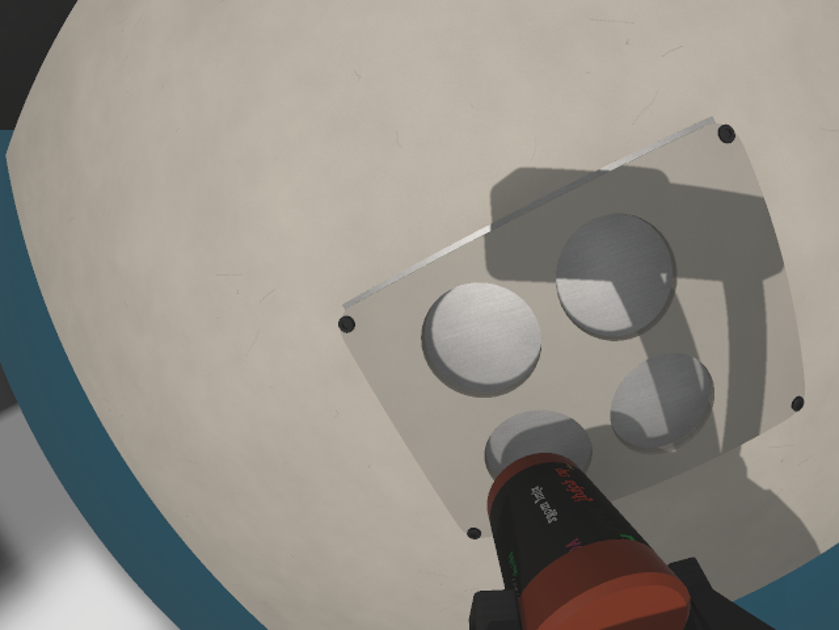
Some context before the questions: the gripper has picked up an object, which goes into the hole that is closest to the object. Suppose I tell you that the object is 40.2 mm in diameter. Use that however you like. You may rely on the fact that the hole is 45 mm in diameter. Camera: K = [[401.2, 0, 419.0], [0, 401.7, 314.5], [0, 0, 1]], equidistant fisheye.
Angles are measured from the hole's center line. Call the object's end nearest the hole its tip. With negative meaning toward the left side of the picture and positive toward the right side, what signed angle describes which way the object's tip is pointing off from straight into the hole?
-14°

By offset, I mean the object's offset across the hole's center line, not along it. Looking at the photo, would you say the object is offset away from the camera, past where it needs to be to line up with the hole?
Yes

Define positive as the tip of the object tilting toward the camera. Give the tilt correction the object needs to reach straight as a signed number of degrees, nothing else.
15
